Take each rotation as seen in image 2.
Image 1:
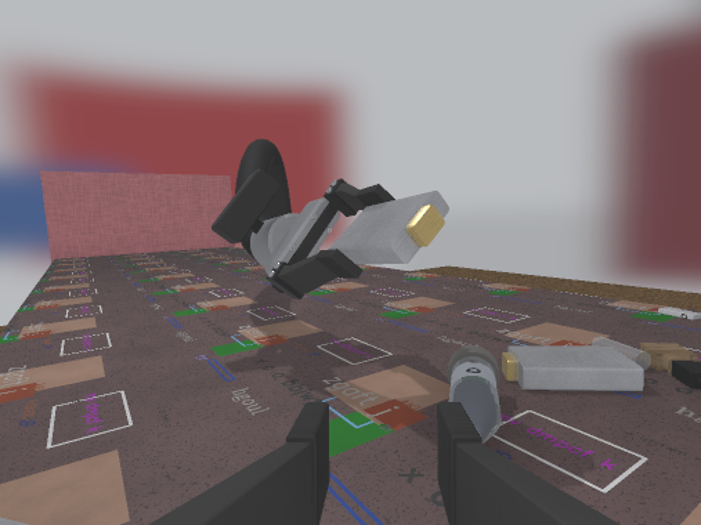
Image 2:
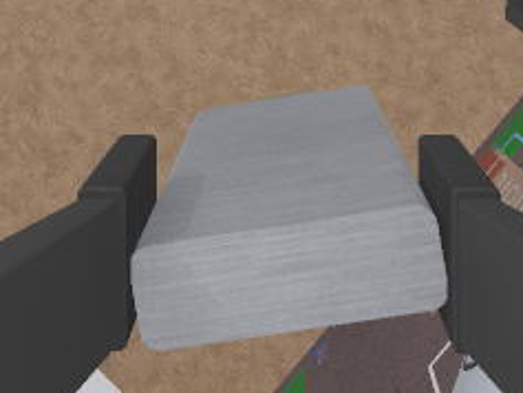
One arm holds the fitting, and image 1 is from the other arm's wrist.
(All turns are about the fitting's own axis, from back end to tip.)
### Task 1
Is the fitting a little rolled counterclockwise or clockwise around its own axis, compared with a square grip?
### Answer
counterclockwise
